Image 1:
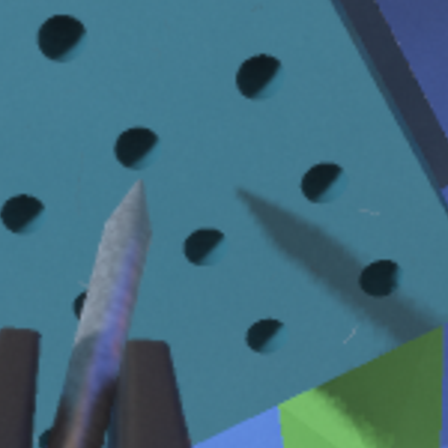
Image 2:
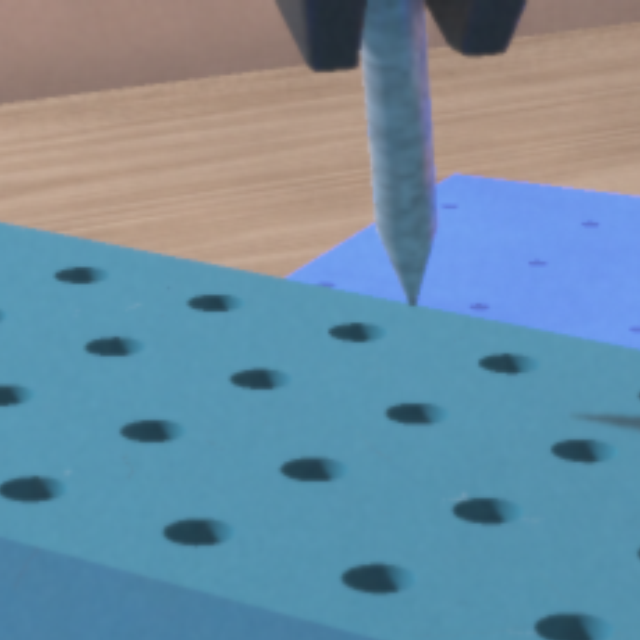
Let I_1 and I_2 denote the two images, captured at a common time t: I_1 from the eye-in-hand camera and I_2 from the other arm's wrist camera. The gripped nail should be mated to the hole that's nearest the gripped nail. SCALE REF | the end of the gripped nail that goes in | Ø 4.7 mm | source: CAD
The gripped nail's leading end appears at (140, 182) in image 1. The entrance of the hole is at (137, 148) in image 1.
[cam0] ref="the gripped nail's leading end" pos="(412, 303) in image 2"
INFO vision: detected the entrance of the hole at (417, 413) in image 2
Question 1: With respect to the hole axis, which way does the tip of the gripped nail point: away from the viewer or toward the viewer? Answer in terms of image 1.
toward
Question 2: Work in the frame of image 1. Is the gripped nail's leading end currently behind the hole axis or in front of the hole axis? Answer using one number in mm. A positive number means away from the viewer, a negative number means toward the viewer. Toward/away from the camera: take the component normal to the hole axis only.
-1
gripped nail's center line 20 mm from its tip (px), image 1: (103, 330)
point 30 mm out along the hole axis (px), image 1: (156, 307)
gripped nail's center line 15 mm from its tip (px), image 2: (400, 133)
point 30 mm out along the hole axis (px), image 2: (427, 21)
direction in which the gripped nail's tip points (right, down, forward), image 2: [0.08, 0.69, 0.72]
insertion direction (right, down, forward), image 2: [-0.01, 0.88, 0.47]
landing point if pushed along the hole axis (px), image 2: (410, 411)
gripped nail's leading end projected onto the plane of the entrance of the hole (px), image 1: (135, 142)
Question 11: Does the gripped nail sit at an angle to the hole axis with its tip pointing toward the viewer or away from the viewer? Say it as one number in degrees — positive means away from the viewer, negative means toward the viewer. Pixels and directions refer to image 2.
19
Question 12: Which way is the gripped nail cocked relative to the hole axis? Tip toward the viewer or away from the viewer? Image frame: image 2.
away
